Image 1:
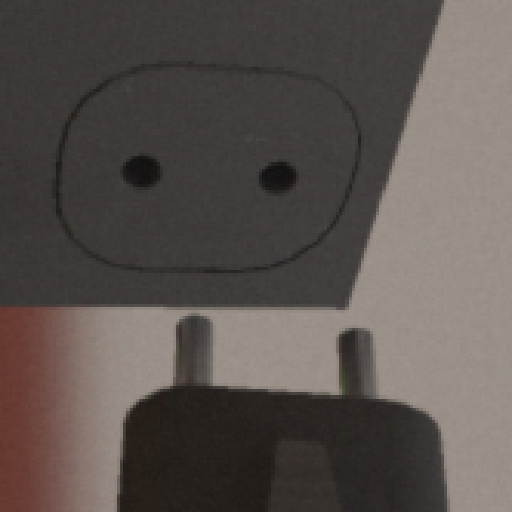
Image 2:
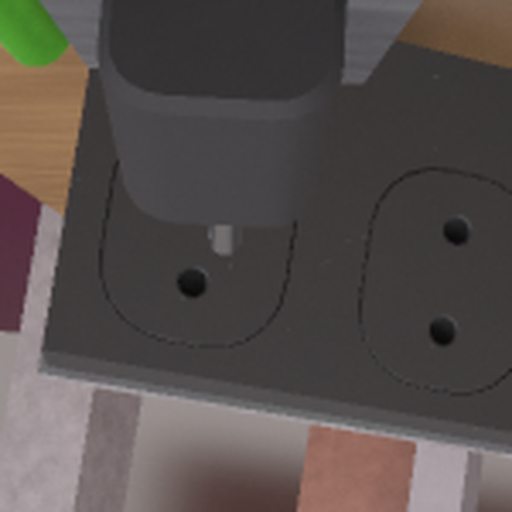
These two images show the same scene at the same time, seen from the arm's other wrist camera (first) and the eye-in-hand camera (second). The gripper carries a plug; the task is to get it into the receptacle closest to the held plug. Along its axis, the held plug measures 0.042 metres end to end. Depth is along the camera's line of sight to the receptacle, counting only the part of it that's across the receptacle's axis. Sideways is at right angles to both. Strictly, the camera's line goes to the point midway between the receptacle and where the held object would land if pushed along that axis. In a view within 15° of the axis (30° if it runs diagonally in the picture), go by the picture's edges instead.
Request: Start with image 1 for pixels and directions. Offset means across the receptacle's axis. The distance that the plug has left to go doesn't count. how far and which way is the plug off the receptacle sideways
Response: 1.8 mm right
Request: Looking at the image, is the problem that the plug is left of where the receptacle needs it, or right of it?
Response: It's right of it.
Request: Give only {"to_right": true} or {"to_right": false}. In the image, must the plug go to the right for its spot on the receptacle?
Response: {"to_right": false}
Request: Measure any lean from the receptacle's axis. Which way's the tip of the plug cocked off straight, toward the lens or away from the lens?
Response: Toward
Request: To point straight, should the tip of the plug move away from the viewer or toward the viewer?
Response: away
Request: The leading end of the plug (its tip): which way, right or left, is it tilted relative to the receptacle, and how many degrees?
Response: Right, 14°
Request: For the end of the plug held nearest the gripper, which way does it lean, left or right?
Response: left
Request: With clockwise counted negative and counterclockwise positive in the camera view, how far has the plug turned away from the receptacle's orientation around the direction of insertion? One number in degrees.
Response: +5°
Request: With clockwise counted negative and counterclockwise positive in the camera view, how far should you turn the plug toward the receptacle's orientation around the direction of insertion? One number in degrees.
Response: -5°
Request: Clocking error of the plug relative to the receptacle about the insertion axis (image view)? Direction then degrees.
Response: CCW 5 deg
